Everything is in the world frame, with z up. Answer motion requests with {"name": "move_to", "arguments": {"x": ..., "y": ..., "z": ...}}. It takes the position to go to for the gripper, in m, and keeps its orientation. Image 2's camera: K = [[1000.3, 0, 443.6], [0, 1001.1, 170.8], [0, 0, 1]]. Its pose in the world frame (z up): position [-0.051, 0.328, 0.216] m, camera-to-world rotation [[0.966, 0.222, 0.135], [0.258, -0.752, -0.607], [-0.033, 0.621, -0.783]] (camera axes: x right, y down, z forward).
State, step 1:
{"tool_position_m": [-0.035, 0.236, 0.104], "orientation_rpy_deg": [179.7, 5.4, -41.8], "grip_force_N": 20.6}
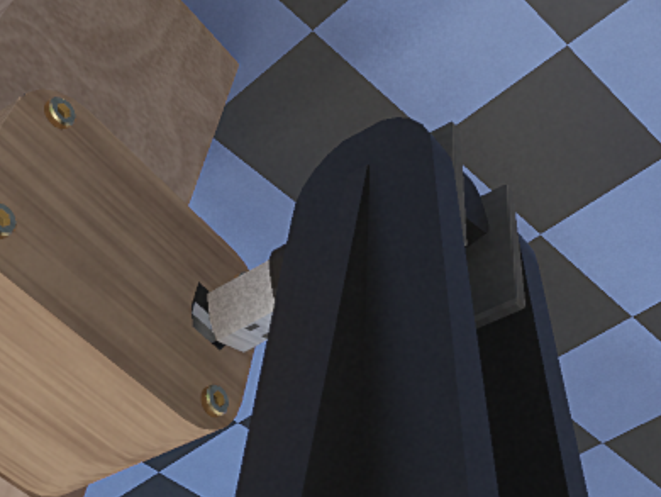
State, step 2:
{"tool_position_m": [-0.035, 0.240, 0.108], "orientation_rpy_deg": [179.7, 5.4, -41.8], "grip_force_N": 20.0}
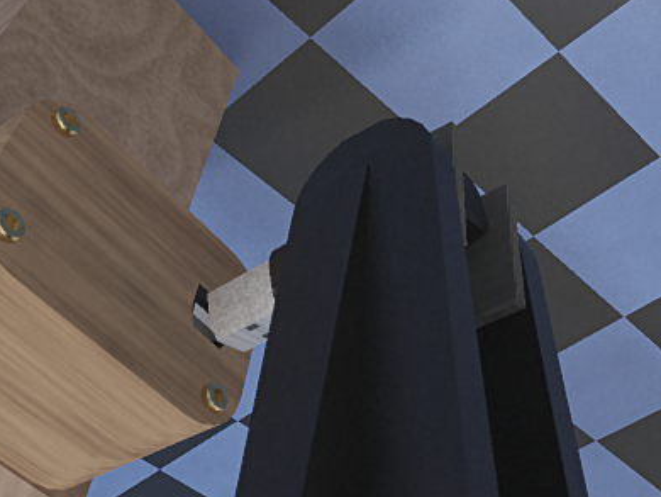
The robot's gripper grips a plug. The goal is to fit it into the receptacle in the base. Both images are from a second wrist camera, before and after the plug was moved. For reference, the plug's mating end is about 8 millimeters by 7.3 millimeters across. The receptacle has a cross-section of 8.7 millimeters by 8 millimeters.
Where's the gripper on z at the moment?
0.108
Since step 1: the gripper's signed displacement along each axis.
[0.000, 0.004, 0.004]
